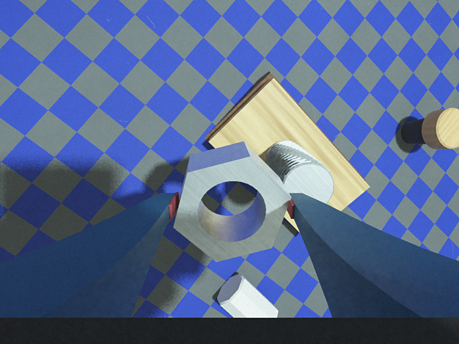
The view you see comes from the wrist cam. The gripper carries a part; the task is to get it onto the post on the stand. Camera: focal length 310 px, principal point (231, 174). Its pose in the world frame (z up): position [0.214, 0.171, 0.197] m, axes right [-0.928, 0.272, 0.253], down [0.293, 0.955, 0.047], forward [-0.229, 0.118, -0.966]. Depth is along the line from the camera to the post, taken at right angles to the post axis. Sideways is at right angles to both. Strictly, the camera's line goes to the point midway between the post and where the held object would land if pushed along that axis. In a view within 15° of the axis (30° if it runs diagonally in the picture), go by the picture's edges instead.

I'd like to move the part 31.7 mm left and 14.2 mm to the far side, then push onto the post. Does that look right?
Not yet. That move goes the wrong way. Tilt the part's tail end 6 deg to the near side, pivoting on its leading end. Move the part 31.7 mm right and 14.2 mm to the far side. Then guide it straight on.
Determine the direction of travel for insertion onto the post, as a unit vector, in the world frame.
[-0.28, -0.16, -0.95]
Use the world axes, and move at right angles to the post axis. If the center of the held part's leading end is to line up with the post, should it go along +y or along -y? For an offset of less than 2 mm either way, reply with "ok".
+y
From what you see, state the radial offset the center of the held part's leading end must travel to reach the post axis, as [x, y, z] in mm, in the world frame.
[-32.4, 9.7, 8.0]
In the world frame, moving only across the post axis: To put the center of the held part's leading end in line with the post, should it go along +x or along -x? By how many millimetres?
32.4 mm -x
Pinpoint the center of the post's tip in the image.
(308, 188)
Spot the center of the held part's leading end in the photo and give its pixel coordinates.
(228, 189)
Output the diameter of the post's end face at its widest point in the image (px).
51
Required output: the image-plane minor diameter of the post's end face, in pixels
46
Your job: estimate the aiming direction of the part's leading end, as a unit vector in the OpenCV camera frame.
[-0.07, -0.36, 0.93]
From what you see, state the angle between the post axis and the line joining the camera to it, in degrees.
24
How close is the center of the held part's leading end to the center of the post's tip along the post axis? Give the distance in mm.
2.3 mm
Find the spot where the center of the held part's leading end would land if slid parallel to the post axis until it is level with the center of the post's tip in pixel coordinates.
(228, 188)
